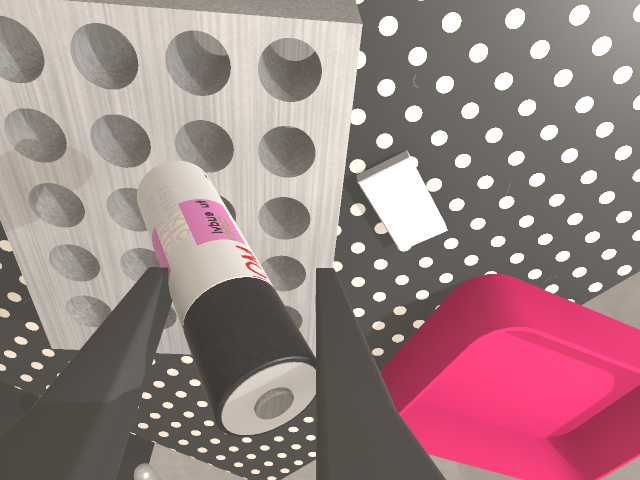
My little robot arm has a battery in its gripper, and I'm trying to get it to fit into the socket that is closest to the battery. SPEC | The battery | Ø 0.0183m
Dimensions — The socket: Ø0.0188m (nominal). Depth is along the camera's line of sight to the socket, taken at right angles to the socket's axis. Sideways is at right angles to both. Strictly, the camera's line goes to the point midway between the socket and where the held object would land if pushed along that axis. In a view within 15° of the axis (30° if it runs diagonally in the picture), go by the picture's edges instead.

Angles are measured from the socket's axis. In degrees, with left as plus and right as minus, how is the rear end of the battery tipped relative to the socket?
-23°

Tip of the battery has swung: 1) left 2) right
1

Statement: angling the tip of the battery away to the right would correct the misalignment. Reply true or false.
true

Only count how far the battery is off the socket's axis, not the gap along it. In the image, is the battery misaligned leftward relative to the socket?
Yes

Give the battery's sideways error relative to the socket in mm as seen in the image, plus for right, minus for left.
-2.8 mm

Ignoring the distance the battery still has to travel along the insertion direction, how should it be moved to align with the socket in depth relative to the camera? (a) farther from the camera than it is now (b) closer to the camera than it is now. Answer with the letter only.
a

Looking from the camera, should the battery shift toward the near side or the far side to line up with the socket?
Far side
